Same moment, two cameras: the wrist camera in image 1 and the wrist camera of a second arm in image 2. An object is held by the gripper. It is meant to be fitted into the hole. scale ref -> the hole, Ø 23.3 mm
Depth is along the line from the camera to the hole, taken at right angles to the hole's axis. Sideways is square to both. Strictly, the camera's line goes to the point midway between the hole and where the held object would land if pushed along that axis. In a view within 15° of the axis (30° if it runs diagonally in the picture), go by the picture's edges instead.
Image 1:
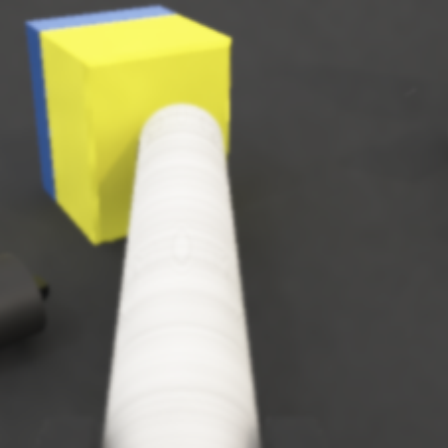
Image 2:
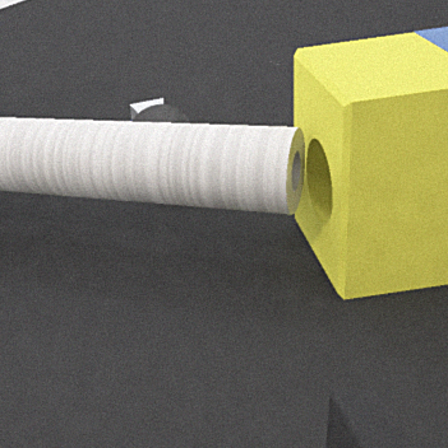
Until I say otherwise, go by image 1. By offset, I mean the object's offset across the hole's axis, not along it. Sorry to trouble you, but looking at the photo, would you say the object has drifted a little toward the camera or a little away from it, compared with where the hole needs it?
toward
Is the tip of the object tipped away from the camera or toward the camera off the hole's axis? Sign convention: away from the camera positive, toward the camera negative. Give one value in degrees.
21
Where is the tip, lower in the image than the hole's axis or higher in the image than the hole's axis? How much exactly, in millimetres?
higher, 2.5 mm
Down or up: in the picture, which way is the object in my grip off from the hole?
up
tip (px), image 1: [181, 143]
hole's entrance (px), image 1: [173, 149]
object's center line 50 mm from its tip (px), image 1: [181, 232]
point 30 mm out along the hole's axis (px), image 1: [227, 188]
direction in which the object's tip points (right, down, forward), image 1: [0.00, -0.52, 0.85]
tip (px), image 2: [296, 171]
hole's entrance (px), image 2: [318, 181]
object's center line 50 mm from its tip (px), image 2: [125, 161]
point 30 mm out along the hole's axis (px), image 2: [207, 197]
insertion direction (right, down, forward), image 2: [0.99, -0.14, 0.02]
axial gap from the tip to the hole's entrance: 6.0 mm
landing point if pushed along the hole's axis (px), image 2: [318, 168]
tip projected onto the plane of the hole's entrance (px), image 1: [171, 136]
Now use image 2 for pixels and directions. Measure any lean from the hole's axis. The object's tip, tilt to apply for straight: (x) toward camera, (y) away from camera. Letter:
y
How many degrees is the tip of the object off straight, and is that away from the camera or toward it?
25°, toward the camera
